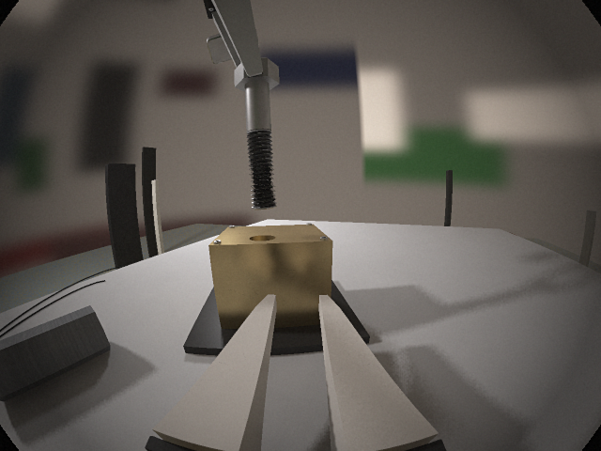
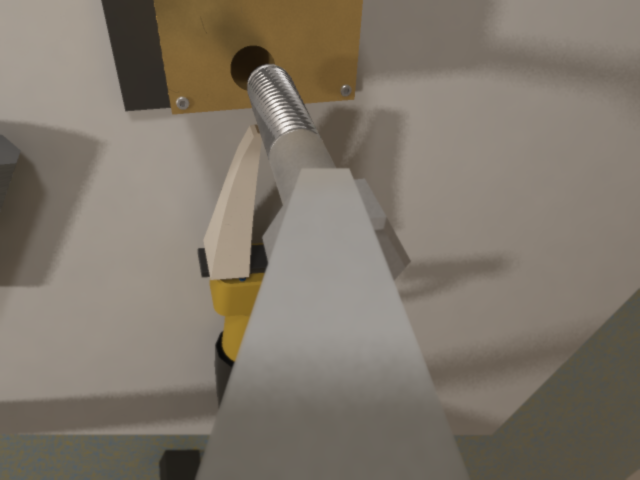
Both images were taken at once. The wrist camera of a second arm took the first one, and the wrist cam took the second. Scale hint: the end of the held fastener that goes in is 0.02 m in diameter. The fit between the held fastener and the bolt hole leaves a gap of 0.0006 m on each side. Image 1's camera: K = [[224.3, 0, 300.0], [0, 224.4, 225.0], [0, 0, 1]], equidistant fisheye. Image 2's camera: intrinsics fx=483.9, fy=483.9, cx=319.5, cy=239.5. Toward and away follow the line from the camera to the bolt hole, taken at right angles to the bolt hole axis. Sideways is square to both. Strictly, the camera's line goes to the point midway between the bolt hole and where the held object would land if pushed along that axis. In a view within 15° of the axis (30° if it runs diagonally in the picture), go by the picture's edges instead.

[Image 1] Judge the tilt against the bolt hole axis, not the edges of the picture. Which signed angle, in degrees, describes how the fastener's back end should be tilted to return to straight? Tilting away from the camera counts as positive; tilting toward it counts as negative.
+2°
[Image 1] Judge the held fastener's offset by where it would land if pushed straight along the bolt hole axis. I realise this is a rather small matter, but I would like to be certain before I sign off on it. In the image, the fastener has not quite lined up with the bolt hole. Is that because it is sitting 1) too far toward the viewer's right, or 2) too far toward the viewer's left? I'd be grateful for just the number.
1
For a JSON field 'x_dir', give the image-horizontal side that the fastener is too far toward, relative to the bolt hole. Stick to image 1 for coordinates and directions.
right
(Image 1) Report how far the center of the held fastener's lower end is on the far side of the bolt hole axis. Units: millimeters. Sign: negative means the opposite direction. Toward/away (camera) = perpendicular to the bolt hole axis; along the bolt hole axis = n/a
0
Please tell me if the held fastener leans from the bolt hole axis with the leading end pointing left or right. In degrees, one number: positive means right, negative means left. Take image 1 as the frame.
4
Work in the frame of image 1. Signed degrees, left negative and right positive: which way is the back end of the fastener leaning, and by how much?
-4°
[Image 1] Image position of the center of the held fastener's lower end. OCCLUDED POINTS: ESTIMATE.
(264, 208)
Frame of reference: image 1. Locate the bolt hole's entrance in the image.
(262, 237)
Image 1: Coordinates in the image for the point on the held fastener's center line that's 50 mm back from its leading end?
(259, 143)
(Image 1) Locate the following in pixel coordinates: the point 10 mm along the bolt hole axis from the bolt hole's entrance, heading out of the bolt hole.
(261, 225)
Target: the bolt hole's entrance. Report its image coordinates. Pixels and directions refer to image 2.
(253, 69)
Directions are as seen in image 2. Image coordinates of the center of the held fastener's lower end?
(269, 86)
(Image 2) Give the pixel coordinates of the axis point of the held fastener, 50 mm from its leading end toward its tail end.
(292, 142)
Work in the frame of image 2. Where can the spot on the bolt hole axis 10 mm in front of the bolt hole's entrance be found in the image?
(257, 76)
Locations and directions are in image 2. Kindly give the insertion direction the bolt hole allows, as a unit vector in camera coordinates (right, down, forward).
[-0.30, -0.59, 0.75]
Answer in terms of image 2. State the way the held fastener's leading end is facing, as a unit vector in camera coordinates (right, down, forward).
[-0.24, -0.63, 0.74]
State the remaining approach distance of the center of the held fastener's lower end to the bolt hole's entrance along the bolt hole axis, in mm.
24 mm
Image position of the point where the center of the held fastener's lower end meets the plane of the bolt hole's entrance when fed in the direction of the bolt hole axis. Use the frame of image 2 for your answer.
(258, 68)
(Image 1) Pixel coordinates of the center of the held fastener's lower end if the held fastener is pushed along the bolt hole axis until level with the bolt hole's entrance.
(265, 237)
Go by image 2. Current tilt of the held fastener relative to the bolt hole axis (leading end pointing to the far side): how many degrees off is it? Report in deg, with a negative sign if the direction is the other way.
0
